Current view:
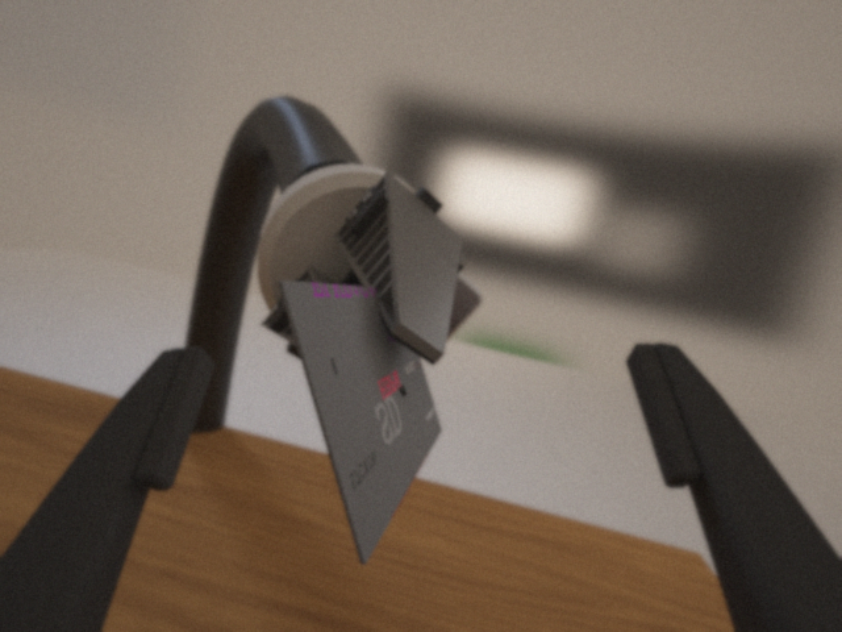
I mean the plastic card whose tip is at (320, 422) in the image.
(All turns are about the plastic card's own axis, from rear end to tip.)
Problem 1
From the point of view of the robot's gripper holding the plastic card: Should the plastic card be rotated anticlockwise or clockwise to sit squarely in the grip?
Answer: clockwise
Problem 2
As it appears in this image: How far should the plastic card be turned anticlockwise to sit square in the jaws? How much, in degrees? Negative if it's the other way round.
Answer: +30
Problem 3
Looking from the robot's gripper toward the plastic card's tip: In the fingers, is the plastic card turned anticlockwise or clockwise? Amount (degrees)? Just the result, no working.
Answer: 30° anticlockwise
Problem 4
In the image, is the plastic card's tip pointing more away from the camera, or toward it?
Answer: toward
